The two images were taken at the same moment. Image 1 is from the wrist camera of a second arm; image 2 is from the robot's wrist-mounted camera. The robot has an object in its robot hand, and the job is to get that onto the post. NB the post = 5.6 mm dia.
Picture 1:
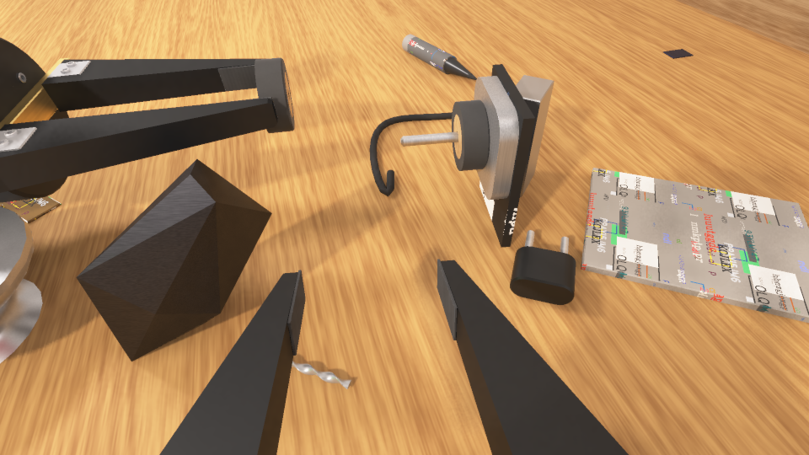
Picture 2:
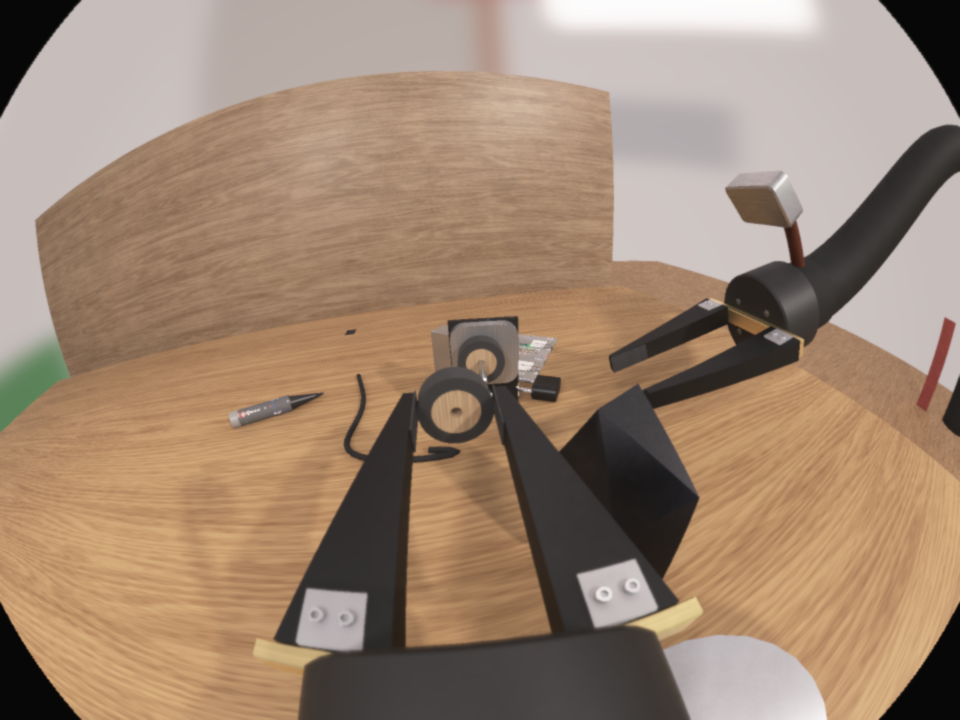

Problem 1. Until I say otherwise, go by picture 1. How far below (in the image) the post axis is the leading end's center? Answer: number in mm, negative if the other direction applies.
-28.8

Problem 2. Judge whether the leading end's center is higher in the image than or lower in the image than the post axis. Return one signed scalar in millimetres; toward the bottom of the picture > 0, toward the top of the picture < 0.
-28.8

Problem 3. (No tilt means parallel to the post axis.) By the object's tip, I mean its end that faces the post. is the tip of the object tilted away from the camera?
yes

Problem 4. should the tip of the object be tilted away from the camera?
no

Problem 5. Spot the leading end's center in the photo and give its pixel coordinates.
(288,95)

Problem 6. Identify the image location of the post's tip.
(400,141)

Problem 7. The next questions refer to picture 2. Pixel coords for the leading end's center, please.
(454,399)

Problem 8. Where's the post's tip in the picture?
(483,382)

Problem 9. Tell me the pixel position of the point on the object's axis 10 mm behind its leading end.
(455,409)

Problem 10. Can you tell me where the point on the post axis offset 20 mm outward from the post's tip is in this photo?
(485,397)

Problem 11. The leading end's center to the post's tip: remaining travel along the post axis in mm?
57.6 mm

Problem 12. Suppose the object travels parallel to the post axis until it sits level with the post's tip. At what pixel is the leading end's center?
(456,353)

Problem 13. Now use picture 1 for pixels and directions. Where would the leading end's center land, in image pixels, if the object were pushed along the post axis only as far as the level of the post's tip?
(396,86)
